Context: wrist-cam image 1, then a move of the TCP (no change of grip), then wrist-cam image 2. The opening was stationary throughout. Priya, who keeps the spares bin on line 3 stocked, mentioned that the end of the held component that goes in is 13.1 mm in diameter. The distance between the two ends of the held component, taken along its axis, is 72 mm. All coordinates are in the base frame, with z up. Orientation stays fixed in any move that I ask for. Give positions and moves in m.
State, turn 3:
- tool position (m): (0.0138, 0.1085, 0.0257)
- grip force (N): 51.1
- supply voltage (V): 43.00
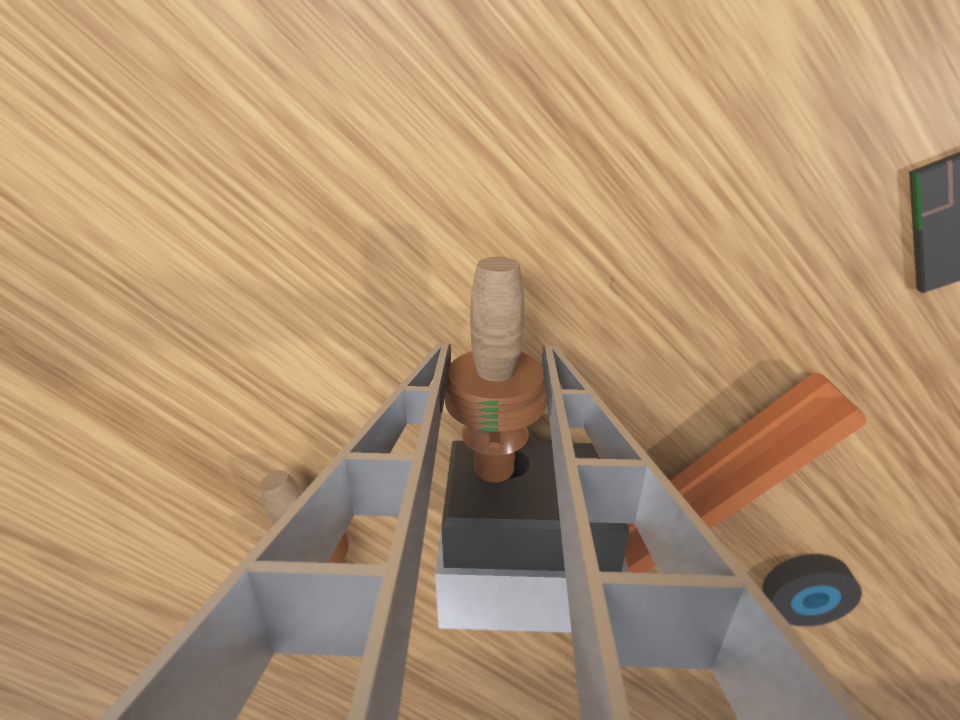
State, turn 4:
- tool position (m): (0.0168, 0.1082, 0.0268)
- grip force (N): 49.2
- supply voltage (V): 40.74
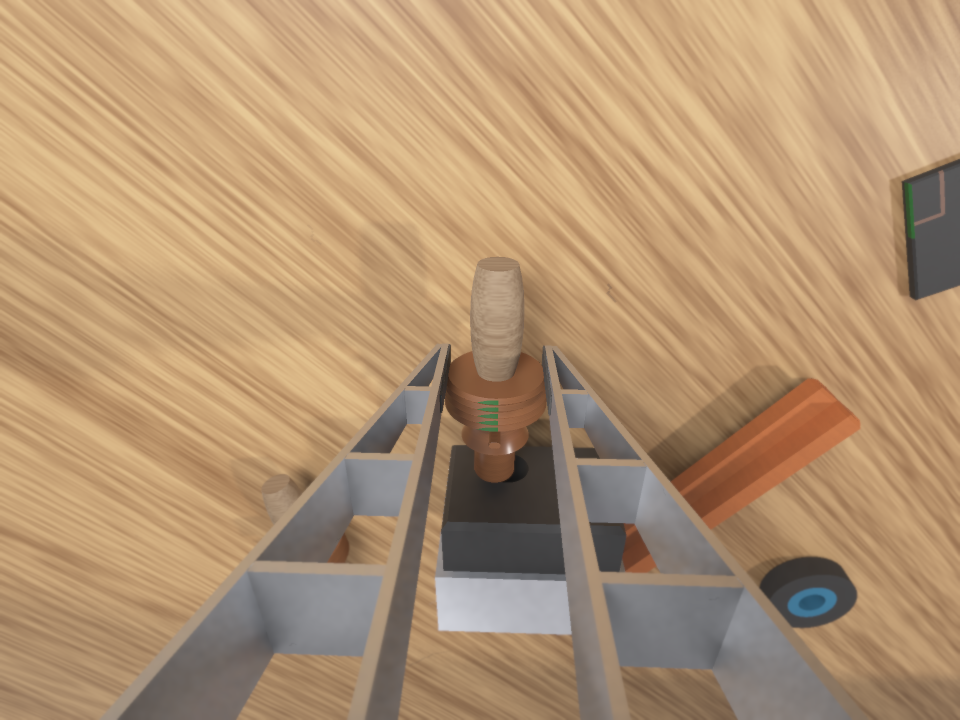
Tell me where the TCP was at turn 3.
(0.0138, 0.1085, 0.0257)

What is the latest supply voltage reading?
40.74 V

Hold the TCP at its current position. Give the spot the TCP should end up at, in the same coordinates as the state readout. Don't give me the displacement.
(0.0168, 0.1082, 0.0268)
